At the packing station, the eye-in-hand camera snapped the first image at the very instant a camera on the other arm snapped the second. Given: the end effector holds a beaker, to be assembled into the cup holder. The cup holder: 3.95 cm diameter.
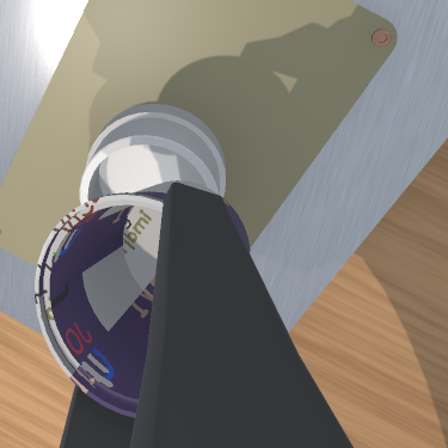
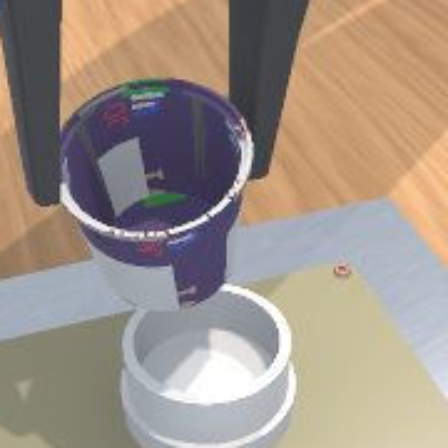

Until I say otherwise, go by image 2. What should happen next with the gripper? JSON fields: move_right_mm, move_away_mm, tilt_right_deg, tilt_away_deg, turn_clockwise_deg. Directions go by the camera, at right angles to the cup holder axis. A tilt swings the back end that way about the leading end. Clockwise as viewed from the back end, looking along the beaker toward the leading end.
{"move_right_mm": 9.0, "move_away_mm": -9.1, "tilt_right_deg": 3, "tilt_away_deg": 18, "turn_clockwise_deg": 0}

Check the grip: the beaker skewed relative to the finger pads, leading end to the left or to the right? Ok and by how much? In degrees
17° right
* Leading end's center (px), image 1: (182, 246)
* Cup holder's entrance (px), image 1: (147, 201)
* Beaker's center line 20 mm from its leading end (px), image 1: (160, 272)
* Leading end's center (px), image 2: (167, 249)
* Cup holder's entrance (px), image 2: (206, 338)
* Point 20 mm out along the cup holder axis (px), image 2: (204, 282)
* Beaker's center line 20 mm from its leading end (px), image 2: (159, 204)
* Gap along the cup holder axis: 23.9 mm
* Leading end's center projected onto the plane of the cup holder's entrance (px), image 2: (172, 316)
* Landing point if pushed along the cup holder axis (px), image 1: (187, 203)
